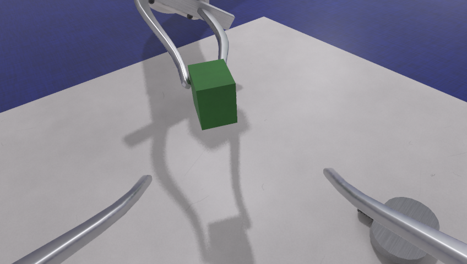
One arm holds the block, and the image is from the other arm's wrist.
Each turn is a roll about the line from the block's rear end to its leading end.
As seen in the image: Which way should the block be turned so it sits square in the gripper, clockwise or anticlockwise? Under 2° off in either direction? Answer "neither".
Clockwise

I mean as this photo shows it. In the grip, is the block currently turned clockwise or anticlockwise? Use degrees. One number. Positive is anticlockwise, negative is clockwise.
32

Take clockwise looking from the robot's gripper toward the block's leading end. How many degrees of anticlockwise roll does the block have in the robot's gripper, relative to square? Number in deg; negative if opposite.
-32

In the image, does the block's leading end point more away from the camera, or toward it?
Toward

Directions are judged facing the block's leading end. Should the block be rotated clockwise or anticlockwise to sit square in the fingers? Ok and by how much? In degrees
Clockwise, 32°
